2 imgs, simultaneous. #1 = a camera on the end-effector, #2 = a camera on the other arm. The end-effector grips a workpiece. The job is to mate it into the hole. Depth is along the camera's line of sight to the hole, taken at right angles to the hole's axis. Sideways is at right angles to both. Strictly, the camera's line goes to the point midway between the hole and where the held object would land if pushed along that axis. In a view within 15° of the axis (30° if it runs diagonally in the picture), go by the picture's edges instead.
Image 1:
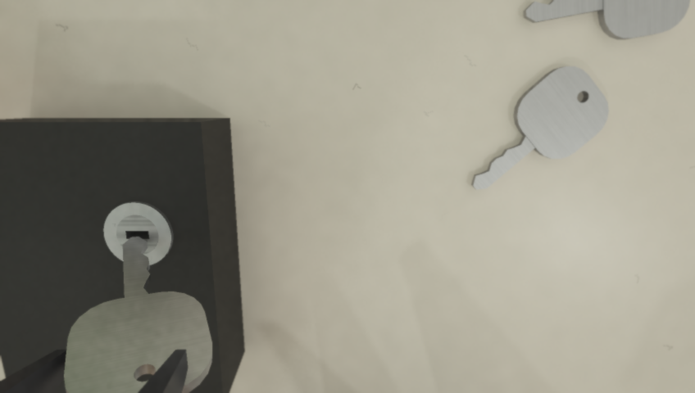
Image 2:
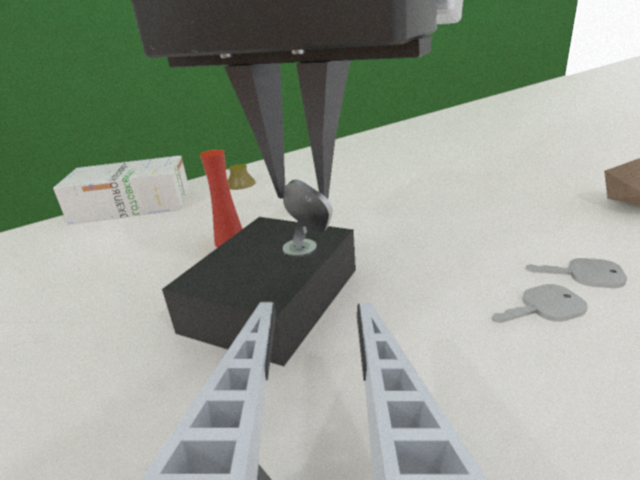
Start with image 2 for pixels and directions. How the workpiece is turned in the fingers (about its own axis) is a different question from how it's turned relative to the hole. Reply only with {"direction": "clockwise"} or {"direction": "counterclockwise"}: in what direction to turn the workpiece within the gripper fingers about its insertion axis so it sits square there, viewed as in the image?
{"direction": "counterclockwise"}

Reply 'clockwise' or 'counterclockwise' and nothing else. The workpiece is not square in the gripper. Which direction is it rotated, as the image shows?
clockwise

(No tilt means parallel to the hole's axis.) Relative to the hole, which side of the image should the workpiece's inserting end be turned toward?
Right

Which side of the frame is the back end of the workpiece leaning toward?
Right

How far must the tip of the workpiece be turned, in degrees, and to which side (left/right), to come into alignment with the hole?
11 degrees, right

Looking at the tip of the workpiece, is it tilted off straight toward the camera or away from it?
Away

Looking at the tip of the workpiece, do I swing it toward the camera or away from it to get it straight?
Toward

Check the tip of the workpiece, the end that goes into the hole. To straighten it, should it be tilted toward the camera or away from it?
Toward the camera

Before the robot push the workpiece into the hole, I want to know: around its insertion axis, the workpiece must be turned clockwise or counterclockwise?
Counterclockwise

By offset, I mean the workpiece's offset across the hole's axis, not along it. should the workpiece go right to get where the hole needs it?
yes

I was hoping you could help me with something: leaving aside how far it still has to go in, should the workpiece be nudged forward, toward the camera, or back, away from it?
back

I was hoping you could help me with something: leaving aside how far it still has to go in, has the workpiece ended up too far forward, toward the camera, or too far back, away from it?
forward
